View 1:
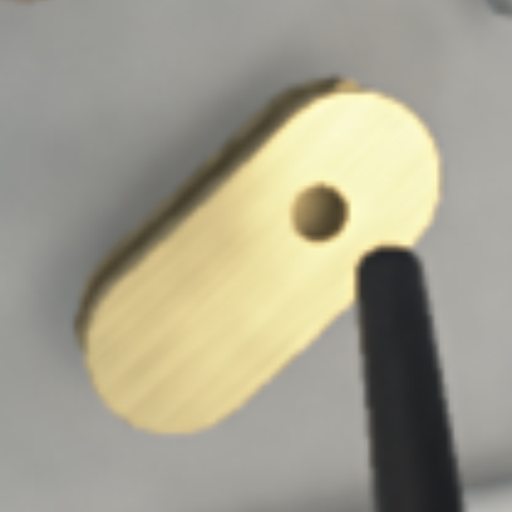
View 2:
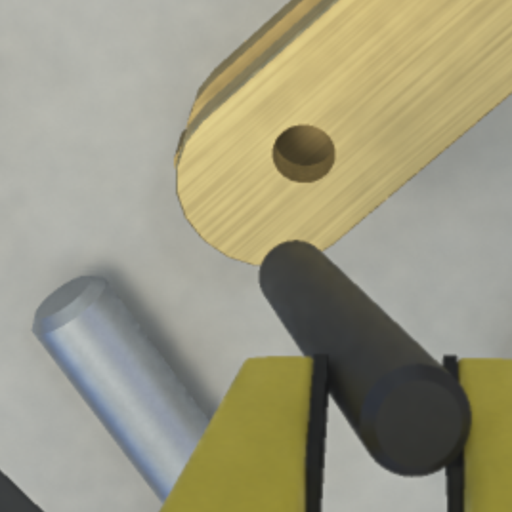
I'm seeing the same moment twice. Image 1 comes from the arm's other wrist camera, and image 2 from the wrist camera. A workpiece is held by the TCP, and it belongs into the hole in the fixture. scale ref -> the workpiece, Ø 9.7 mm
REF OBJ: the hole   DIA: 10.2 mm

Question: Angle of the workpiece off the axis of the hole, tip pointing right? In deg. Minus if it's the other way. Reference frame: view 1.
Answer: 10
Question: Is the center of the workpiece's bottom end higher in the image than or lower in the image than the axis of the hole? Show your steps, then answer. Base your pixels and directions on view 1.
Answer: Tip at (387, 270), hole at (320, 213)
Gap along the axis ≈ 43.8 mm
Pushed straight in, it lands at (320, 217)
Its miss has a component of 3.8 px down in the image
Scale that way ≈ 5.95 px/mm
Offset = 3.8 / 5.95 = 0.6 mm
Final answer: Lower
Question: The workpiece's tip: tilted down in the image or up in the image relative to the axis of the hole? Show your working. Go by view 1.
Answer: Tip at (387, 270)
50 mm back along its center line: (417, 497)
If it were straight, that would be at (509, 364)
The difference has a component of 136.4 px down in the image
At about 8.89 px/mm, that's 136.4 / 8.89 = 15.3 mm
Its tail end leans asin(15.3 / 50) = 18° that way, so its tip points up in the image
Final answer: Up
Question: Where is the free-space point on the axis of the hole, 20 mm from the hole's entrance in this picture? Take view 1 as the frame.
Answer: (348, 235)
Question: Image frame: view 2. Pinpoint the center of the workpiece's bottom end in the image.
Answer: (293, 274)
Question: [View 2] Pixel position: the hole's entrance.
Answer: (303, 154)
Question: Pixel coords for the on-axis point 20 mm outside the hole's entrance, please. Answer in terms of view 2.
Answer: (299, 205)
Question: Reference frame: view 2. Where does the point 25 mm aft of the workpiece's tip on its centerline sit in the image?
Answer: (320, 306)
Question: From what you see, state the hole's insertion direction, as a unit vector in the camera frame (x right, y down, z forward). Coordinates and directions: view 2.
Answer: [-0.01, -0.34, 0.94]
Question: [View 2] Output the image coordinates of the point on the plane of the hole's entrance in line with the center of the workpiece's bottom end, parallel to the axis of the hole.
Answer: (303, 150)
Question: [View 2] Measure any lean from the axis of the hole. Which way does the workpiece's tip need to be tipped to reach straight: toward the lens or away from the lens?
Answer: Toward the lens, by 19°.
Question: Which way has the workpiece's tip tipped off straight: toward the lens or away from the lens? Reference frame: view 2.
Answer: Away from the lens, by 19°.
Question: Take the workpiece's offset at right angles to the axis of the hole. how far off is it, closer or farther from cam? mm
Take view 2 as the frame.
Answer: closer, 0.6 mm
